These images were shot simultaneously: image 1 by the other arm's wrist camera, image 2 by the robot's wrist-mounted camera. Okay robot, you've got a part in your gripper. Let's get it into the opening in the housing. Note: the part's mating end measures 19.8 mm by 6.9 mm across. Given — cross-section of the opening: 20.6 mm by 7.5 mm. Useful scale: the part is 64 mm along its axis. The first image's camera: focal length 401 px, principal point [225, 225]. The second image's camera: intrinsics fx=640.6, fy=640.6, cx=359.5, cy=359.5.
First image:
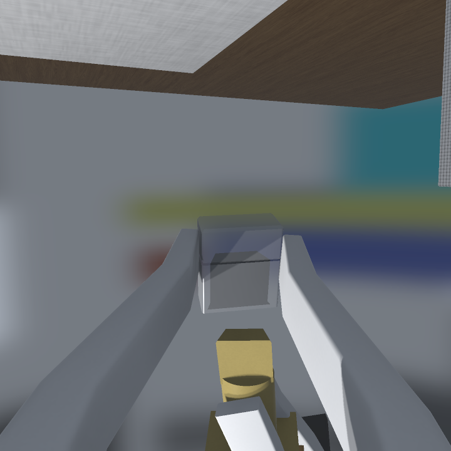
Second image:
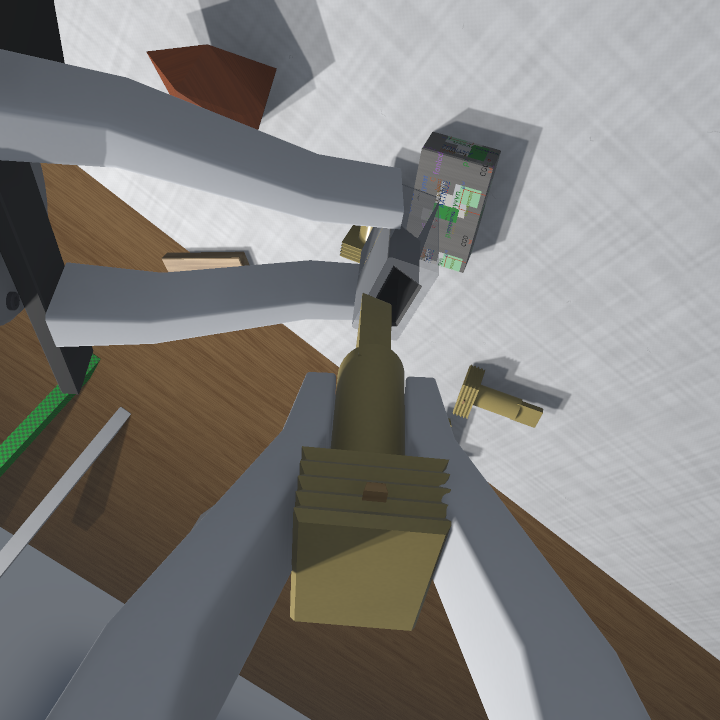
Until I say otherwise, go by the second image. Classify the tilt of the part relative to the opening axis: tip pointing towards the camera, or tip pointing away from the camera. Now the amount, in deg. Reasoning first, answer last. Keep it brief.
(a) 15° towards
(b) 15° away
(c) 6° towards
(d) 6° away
If it were straight, the part would be seen about 47° from end-on
It's seen about 41° from end-on
Its tail end leans 47 - 41 = 6° towards the camera, so its tip points away from the camera
Final answer: d

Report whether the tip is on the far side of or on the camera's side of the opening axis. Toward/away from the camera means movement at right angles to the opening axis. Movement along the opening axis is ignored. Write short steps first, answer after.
The second image: tip at [373, 325], opening at [392, 301]
The first image: tip at [243, 334], opening at [236, 299]
Let g be the gap along the axis, d the offset away from the second image's camera, and s the offset to the right in the second image
s ≈ -4.3 mm
In the second image it looks 5.8 mm out along the axis: 0.71 g + 0.71 d + 0.01 s = 5.8
In the first image it looks 2.8 mm across the axis (right is positive): -1.0 d + 0.1 s = 2.8
Solving: g = 11.5 mm, d = -3.2 mm
Final answer: Camera's side

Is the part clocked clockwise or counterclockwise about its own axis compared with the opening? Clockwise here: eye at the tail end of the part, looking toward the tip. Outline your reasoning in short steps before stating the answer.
Across its tip, its midline runs from [359, 323] to [387, 326]
Matched to the opening, that would run from [360, 321] to [386, 329]
So it's rolled about 15° counterclockwise
Final answer: Counterclockwise
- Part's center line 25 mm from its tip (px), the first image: [248, 386]
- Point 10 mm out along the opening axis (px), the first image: [236, 322]
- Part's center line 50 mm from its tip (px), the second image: [364, 508]
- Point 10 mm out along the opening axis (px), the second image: [390, 331]
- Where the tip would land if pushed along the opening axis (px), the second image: [376, 291]
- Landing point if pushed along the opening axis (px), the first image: [244, 307]

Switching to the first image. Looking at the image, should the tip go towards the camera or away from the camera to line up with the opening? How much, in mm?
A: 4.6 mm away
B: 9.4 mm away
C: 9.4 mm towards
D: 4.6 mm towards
A
